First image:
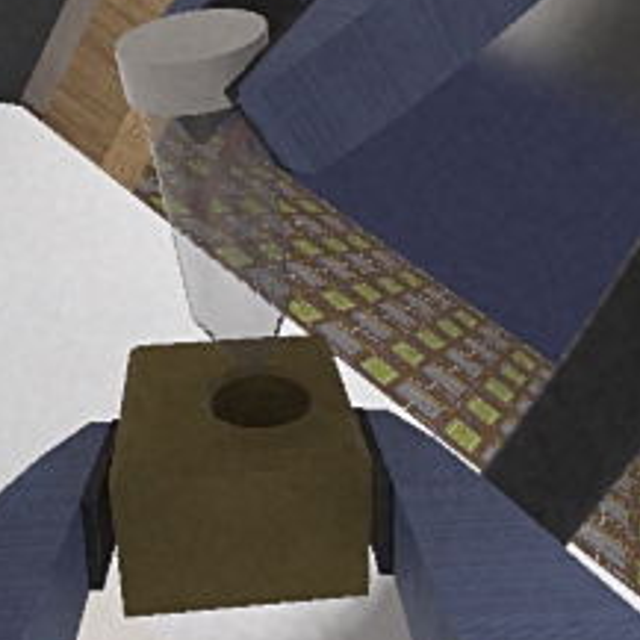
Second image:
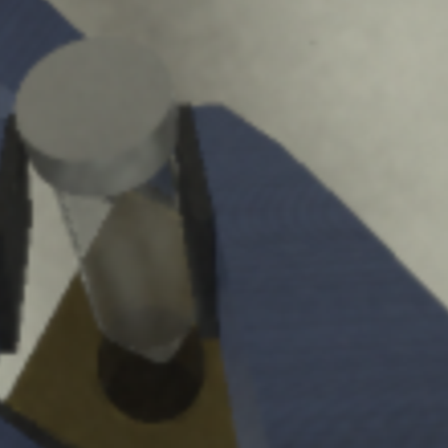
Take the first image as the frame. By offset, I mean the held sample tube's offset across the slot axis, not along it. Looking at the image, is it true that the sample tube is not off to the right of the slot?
Yes
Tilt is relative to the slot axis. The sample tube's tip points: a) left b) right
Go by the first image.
b
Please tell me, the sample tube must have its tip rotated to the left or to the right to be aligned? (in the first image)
To the left.
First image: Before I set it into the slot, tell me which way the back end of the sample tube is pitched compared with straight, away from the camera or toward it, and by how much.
Toward the camera by 13°
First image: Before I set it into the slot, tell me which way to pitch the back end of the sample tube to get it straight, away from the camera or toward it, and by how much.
Away from the camera by 13°
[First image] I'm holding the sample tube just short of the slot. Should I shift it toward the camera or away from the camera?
I should shift it toward the camera.
